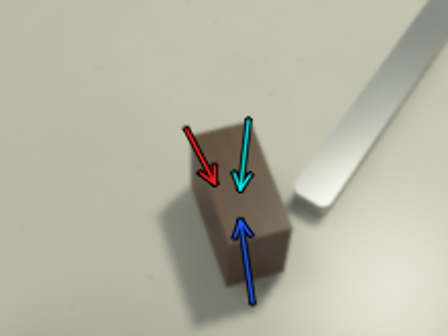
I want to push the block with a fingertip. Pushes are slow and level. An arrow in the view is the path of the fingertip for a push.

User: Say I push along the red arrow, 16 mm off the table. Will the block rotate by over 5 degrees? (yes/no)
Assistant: no
